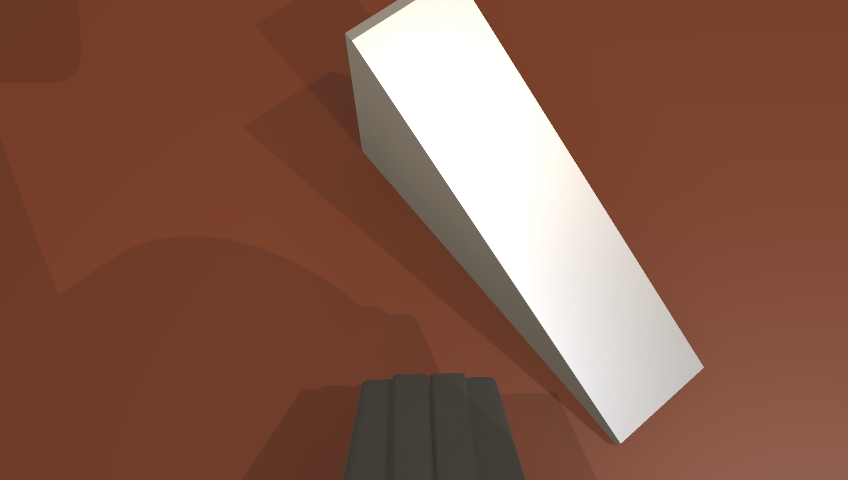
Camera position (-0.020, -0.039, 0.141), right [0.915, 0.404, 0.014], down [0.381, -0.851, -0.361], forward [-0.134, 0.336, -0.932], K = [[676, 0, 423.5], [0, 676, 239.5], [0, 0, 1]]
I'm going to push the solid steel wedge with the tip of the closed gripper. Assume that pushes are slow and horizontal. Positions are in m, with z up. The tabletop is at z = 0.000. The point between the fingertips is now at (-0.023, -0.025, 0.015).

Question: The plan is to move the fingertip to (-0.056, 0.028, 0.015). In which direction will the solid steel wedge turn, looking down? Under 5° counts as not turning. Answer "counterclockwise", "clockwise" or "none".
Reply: clockwise

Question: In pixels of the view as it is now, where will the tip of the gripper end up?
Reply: (389, 124)

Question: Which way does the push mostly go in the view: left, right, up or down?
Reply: up

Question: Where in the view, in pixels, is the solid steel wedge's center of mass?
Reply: (491, 186)

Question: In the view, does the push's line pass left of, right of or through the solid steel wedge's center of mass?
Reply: Left of it

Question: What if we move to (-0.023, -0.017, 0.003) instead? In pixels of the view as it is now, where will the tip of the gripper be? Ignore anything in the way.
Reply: (442, 390)
